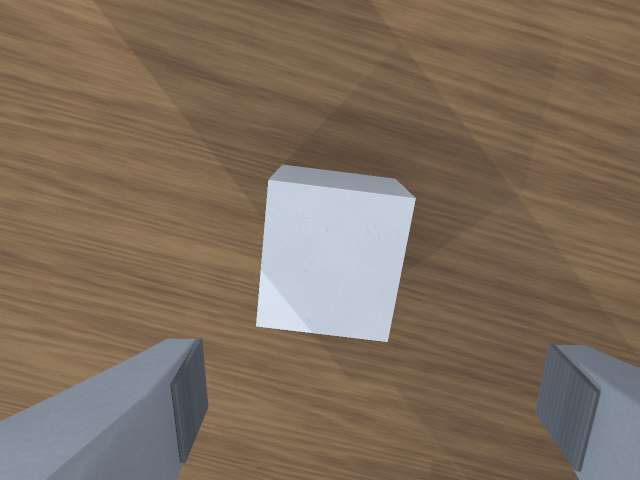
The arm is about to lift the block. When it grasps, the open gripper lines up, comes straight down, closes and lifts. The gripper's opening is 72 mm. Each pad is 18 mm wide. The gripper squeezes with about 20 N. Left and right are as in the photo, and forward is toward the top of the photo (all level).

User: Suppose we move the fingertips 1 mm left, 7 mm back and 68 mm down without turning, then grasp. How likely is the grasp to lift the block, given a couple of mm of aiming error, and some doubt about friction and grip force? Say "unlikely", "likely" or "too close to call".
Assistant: likely
